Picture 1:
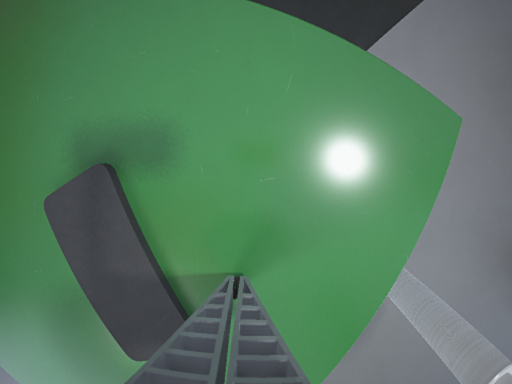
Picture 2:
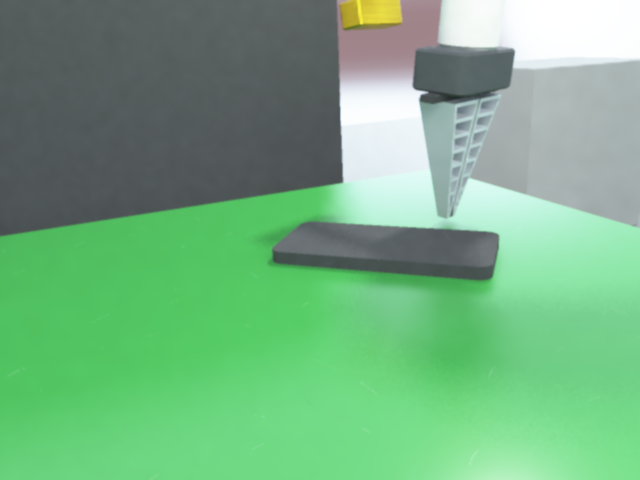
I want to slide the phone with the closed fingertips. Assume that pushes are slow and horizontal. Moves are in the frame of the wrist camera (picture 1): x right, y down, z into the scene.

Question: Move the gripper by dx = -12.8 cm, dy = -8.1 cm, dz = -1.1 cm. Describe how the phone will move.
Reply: It slides, and turns counterclockwise by about 20° (seen from above).
